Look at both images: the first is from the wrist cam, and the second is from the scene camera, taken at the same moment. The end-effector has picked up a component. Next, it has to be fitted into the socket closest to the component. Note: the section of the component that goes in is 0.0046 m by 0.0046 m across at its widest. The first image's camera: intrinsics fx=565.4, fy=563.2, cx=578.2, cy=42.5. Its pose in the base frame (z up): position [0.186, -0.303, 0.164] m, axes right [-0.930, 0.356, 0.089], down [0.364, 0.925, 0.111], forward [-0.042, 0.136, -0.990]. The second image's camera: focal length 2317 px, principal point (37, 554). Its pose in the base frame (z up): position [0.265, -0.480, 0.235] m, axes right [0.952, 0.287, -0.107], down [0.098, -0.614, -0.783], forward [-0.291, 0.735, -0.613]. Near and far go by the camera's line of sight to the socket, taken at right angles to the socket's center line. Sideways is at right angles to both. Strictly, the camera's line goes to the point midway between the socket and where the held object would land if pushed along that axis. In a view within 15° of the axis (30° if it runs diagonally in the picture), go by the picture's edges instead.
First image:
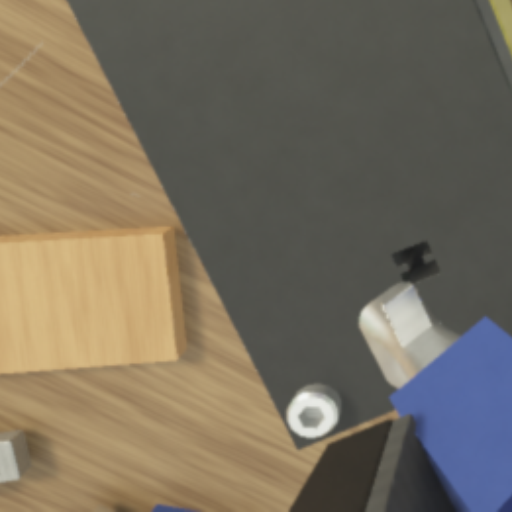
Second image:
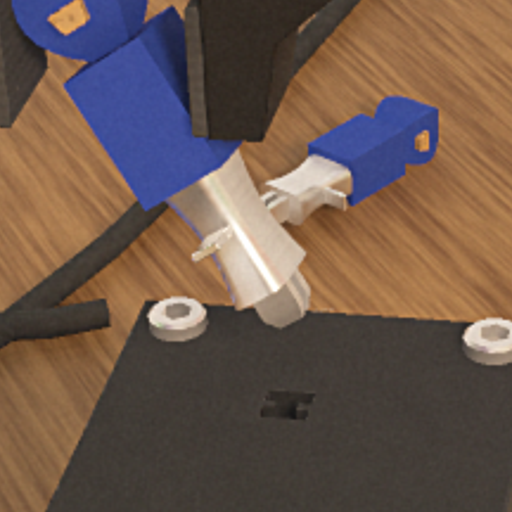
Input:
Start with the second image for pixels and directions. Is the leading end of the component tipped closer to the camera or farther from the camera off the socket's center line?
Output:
Closer
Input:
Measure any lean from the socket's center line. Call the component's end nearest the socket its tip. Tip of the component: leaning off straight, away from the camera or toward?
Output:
Toward
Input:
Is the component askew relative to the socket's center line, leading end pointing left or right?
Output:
Right
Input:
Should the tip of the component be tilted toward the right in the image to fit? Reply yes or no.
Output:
no
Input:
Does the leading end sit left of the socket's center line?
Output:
No
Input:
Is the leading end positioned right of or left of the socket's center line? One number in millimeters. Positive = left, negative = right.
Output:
-1.4
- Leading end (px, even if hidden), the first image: (386, 316)
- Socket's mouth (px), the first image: (416, 263)
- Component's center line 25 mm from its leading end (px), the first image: (495, 437)
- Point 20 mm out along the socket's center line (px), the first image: (379, 358)
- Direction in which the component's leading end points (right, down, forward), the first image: [-0.64, -0.04, 0.77]
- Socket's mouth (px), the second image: (287, 404)
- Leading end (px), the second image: (295, 317)
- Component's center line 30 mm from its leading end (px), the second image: (143, 83)
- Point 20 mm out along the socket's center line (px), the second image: (279, 249)
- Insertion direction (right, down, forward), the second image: [0.11, 0.78, 0.61]
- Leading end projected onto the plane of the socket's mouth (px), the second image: (299, 405)
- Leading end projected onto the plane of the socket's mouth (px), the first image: (406, 267)
